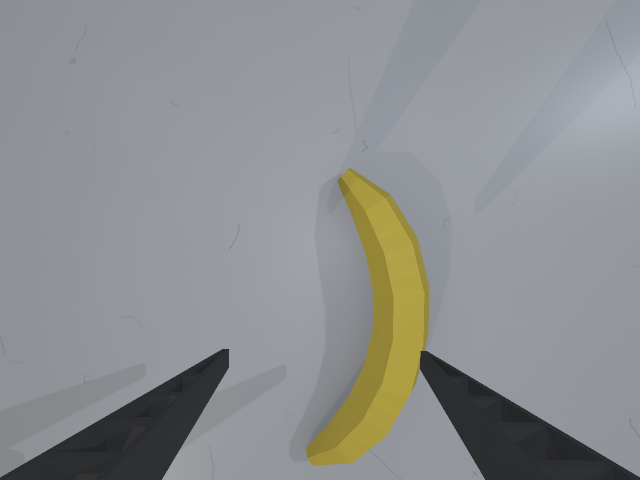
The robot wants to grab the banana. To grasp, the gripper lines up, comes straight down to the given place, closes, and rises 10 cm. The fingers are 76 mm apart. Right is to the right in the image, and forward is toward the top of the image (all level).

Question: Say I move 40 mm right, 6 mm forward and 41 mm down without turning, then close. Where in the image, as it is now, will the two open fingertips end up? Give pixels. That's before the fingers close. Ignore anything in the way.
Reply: [328, 311] and [467, 312]

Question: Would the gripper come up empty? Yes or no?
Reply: No

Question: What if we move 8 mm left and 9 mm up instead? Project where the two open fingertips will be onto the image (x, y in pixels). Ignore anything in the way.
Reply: [199, 369] and [407, 372]

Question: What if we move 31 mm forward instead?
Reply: [227, 280] and [421, 281]
